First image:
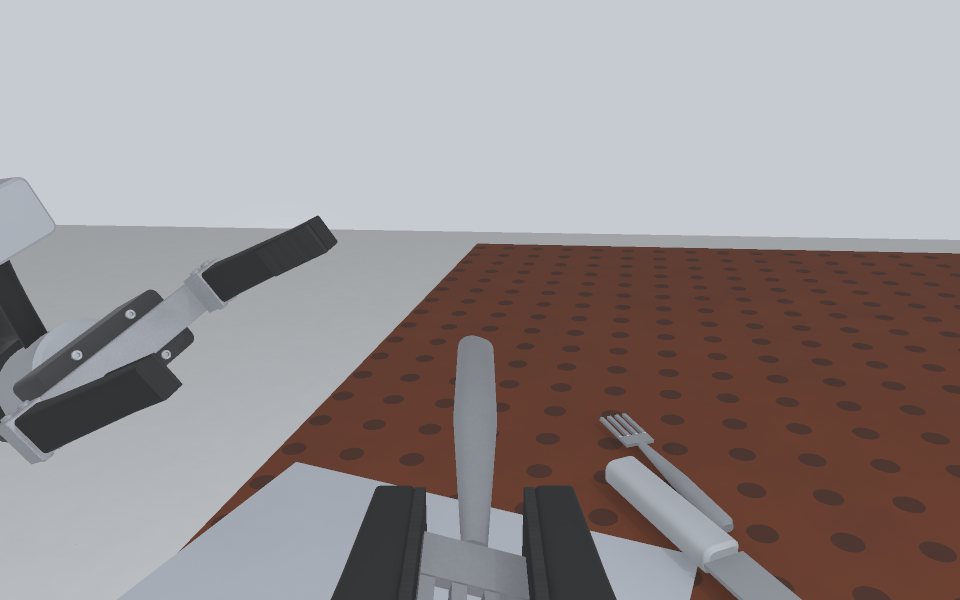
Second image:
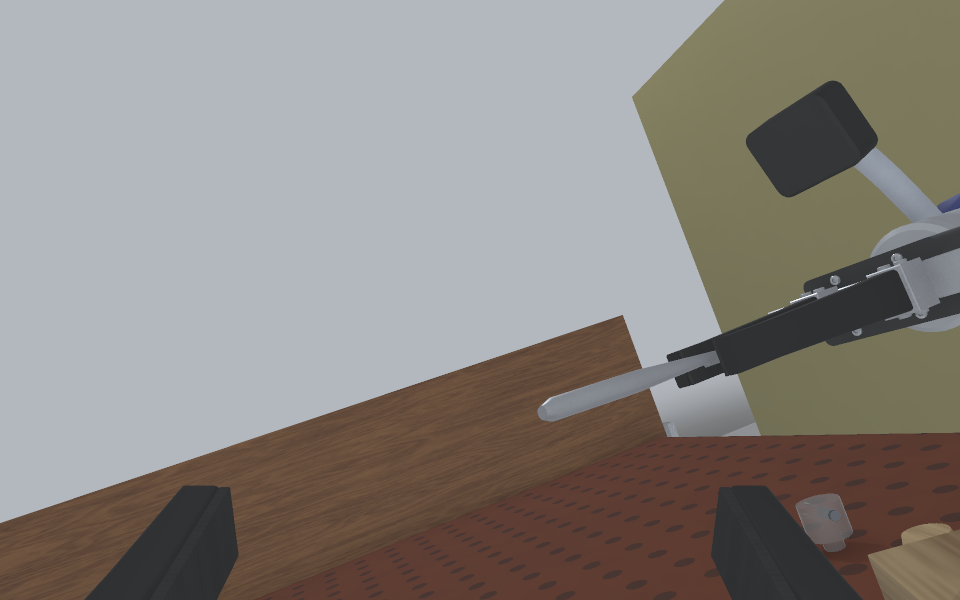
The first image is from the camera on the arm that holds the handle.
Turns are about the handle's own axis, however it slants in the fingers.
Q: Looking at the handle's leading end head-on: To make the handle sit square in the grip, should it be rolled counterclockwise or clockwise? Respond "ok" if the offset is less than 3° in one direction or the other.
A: Clockwise
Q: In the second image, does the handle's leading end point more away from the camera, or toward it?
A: Toward
